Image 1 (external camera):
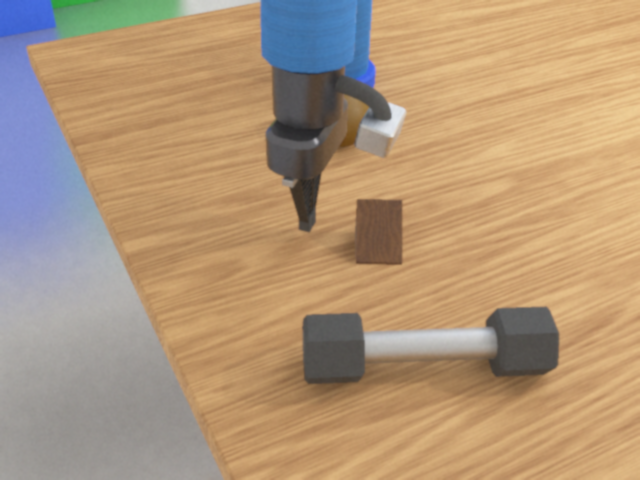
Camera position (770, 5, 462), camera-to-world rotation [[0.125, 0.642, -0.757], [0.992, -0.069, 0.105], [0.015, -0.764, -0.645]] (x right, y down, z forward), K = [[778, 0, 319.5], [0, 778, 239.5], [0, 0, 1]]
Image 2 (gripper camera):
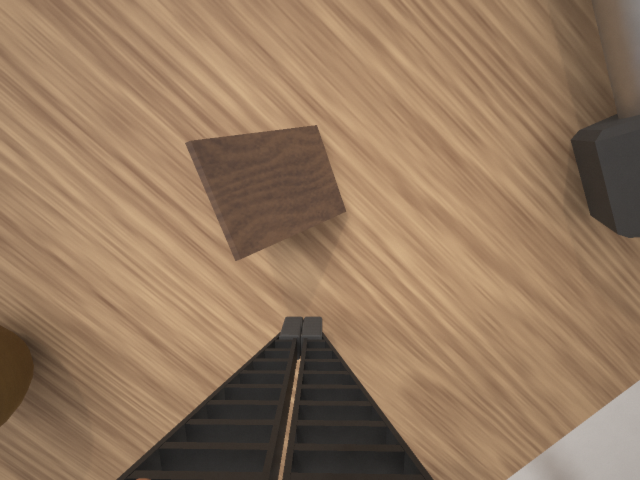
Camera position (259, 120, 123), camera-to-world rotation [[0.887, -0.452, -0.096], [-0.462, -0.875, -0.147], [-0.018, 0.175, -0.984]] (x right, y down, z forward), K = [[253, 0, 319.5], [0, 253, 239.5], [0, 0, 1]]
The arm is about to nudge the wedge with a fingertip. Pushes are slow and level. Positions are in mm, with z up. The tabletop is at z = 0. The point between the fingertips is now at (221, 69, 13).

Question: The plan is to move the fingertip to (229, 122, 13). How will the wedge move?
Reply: It slides, and turns clockwise by about 20° (seen from above).

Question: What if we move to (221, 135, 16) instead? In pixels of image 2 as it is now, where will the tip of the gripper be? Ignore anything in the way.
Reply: (230, 203)

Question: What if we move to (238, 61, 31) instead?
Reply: (345, 351)
